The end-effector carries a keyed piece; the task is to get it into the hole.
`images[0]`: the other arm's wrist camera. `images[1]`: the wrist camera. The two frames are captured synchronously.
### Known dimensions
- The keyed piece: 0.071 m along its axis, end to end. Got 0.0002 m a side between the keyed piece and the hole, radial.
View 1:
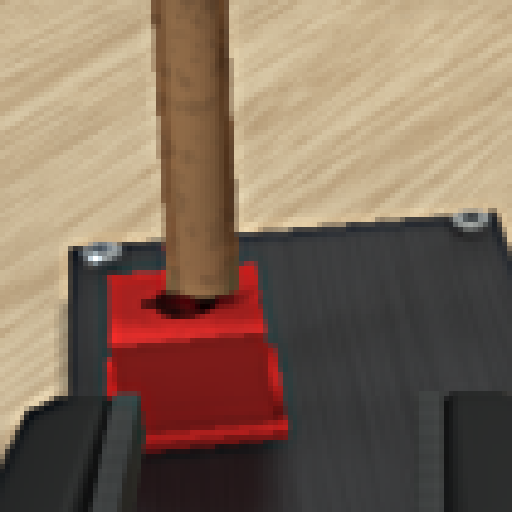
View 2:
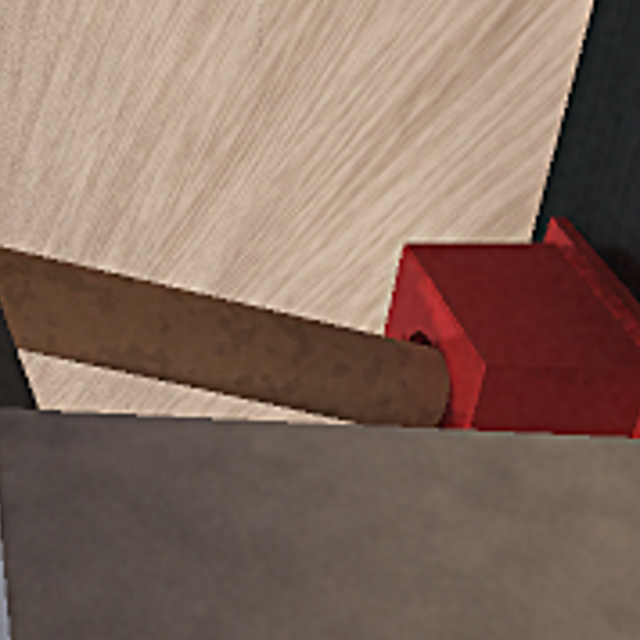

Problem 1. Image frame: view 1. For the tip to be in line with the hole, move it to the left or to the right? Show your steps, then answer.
Tip at [208, 287], hole at [185, 301]
Gap along the axis ≈ 1.4 mm
Pushed straight in, it lands at [209, 296]
Its miss has a component of 24.5 px to the right
Scale that way ≈ 7.05 px/mm
Offset = 24.5 / 7.05 = 3.5 mm
=> Left
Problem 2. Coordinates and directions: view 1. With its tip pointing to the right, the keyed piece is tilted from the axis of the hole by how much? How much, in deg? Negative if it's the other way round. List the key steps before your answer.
Tip at [208, 287]
30 mm back along its center line: [198, 77]
If it were straight, that would be at [189, 96]
The difference has a component of 11.2 px to the right
At about 7.46 px/mm, that's 11.2 / 7.46 = 1.5 mm
Its tail end leans asin(1.5 / 30) = 3° that way, so its tip points to the left
=> -3
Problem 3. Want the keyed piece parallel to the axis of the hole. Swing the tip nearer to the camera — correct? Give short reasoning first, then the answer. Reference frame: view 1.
If it were straight, the keyed piece would be seen about 59° from end-on
It's seen about 75° from end-on
Its tail end leans 75 - 59 = 16° further from the camera, so its tip points nearer to the camera
=> No
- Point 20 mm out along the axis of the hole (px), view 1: [171, 177]
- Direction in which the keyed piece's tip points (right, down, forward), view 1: [0.01, 0.93, 0.36]
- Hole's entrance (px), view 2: [420, 377]
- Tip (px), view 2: [420, 391]
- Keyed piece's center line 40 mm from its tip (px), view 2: [42, 305]
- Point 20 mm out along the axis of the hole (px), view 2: [223, 376]
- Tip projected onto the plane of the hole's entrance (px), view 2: [435, 391]
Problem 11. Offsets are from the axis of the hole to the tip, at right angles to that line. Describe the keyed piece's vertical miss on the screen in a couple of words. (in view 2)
Too far down
